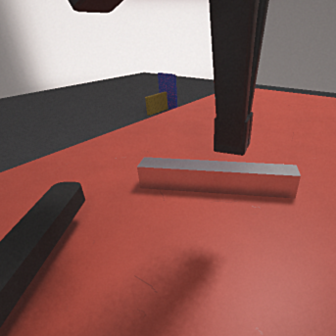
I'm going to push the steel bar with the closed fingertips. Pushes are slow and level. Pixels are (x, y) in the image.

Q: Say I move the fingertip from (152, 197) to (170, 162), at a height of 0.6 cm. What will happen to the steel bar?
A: It slides, and turns clockwise by about 35° (seen from above).
